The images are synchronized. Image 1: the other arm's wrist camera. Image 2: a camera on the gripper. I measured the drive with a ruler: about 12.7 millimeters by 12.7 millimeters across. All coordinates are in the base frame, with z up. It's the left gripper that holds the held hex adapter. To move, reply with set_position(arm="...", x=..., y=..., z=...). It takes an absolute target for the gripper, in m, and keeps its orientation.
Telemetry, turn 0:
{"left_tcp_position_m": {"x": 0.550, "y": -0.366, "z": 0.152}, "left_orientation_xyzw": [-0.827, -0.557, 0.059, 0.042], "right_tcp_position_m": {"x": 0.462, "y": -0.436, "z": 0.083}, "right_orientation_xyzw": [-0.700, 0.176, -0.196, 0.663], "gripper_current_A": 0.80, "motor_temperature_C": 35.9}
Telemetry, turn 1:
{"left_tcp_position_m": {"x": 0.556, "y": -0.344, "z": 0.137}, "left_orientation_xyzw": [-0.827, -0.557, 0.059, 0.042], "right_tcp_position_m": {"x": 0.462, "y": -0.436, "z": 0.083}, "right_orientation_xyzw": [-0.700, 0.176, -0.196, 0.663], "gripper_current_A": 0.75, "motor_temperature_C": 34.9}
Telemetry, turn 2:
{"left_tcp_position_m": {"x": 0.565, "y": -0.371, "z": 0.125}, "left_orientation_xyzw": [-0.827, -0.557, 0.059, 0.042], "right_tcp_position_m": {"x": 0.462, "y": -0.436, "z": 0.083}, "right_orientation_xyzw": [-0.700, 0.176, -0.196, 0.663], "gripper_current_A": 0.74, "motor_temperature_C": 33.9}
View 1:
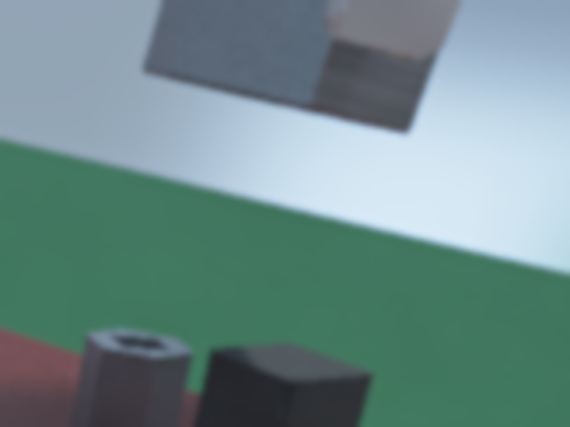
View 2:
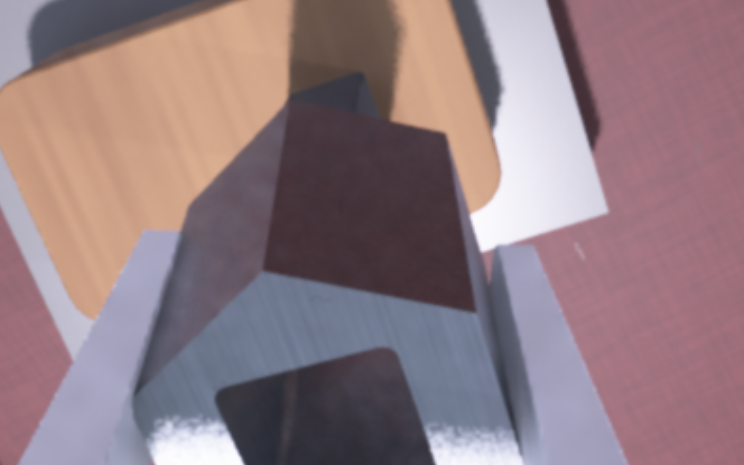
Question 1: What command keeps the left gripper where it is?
set_position(arm="left", x=0.565, y=-0.371, z=0.125)
